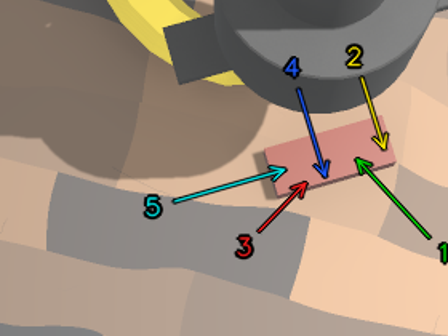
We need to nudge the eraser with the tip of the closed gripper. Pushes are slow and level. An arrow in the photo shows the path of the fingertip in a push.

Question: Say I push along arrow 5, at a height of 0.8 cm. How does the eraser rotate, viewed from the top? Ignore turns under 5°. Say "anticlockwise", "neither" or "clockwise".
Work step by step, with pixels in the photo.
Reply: The push goes from [174, 201] to [284, 170].
In the photo, it goes mostly right.
The center of mass is at [329, 157].
The push's line passes through the center of mass.
Pushing right, through the center of mass, slides it with almost no turn.
Answer: neither
